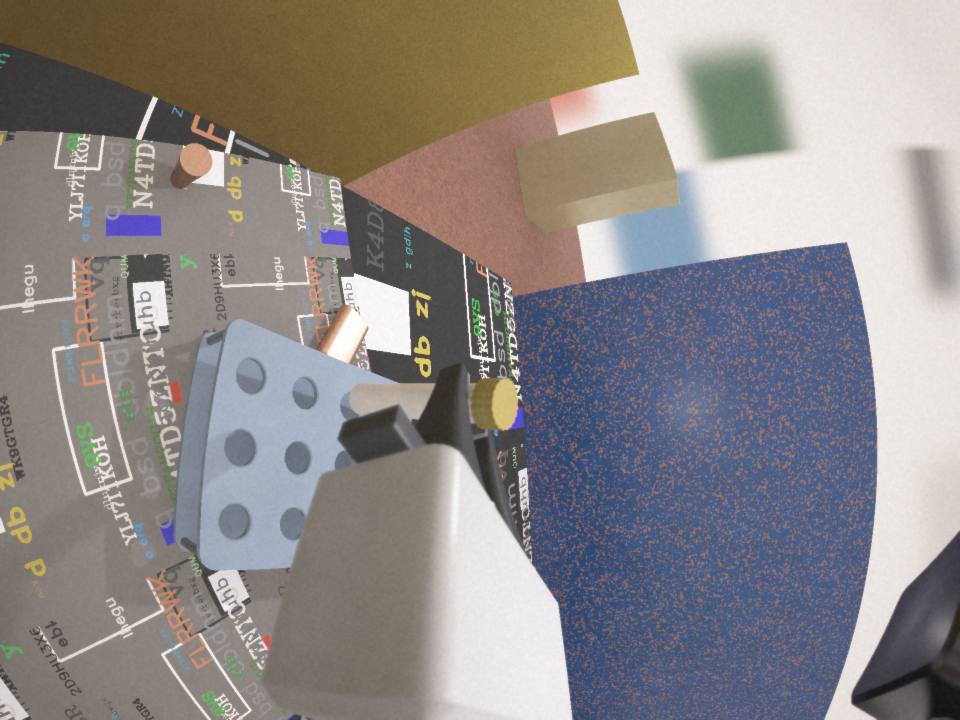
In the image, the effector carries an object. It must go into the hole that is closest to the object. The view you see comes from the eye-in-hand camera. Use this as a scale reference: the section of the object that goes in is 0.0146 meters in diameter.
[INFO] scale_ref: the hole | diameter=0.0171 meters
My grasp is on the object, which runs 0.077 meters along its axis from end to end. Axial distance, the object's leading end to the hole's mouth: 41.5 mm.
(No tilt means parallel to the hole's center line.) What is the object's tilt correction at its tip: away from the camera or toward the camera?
The tip needs 6° toward the camera.

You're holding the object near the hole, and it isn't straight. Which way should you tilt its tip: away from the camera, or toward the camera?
toward

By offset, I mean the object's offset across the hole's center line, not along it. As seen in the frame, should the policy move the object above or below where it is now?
Above

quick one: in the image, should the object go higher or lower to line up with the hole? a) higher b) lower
a

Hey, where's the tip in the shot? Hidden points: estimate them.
x=360, y=398

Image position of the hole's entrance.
x=306, y=393

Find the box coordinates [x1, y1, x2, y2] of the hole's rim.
[293, 377, 318, 409]

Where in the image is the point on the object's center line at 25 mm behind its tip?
x=397, y=400

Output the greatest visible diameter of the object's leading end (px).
28

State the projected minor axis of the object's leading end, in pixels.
21

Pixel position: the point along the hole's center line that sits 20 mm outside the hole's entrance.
x=329, y=390

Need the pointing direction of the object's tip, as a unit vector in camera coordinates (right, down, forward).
[-0.83, 0.03, 0.56]

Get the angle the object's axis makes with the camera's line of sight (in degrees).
40

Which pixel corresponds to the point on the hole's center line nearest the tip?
x=359, y=386

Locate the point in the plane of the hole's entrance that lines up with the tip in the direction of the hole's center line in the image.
x=306, y=403
